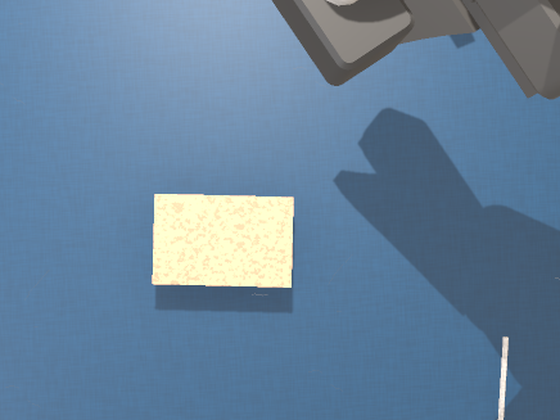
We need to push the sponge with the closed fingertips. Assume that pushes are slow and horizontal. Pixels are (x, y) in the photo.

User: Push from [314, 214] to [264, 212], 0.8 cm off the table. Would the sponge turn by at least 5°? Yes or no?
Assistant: Yes
